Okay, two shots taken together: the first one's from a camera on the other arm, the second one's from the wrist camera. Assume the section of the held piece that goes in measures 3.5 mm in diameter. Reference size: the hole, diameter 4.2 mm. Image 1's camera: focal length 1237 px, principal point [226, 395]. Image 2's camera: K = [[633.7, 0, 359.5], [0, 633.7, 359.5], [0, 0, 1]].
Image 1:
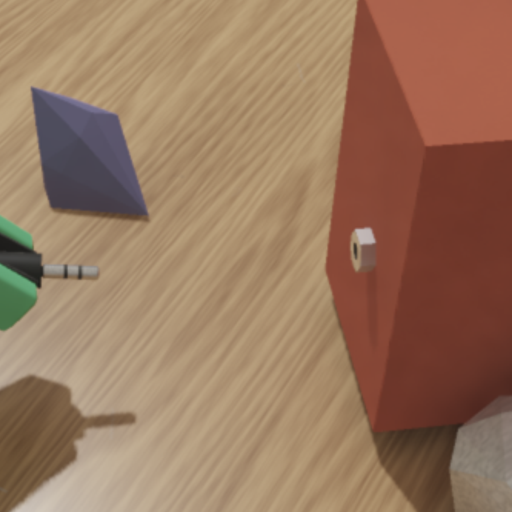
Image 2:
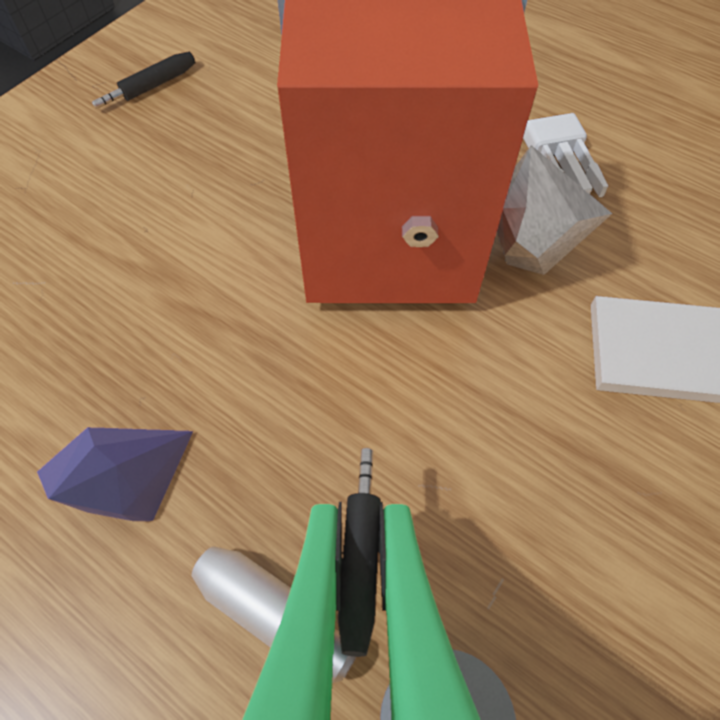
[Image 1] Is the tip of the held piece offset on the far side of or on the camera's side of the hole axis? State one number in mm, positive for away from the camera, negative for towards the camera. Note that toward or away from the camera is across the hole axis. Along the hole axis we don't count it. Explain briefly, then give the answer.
Image 1: tip at [99, 273], hole at [355, 251]
Image 2: tip at [367, 449], hole at [420, 236]
Let g be the gap along the axis, d the offset away from image 1's camera, and s the offset downward in image 1
s ≈ 0.1 mm
In image 1 it looks 62.8 mm out along the axis: 0.97 g + 0.23 d = 62.8
In image 2 it looks -17.2 mm across the axis (right is positive): -0.81 d + 0.59 s = -17.2
Solving: g = 59.7 mm, d = 21.3 mm
Answer: 21.3
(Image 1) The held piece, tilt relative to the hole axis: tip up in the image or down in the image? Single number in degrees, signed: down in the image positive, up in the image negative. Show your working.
Tip at [99, 273]
10 mm back along its center line: [58, 271]
If it were straight, that would be at [58, 276]
The difference has a component of 5.1 px up in the image
At about 4.12 px/mm, that's 5.1 / 4.12 = 1.2 mm
Its back end leans asin(1.2 / 10) = 7° that way, so its tip points down in the image
Answer: 7
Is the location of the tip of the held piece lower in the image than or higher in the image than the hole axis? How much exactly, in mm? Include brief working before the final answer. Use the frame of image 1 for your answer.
Tip at [99, 273], hole at [355, 251]
Gap along the axis ≈ 59.4 mm
Pushed straight in, it lands at [335, 253]
Its miss has a component of 0.5 px down in the image
Scale that way ≈ 4.15 px/mm
Offset = 0.5 / 4.15 = 0.1 mm
Answer: lower, 0.1 mm
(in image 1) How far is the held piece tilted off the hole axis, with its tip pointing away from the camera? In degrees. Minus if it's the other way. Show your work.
If it were straight, the held piece would be seen about 88° from end-on
It's seen about 87° from end-on
Its back end leans 88 - 87 = 1° towards the camera, so its tip points away from the camera
Answer: 1
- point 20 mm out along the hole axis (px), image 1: [271, 258]
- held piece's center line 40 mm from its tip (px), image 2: [357, 607]
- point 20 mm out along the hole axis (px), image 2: [423, 293]
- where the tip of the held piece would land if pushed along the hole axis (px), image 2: [366, 267]
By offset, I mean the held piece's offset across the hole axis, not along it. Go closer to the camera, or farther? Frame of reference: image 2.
Closer.
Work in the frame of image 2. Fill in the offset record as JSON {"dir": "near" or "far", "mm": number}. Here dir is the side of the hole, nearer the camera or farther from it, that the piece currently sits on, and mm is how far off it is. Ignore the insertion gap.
{"dir": "far", "mm": 13.8}
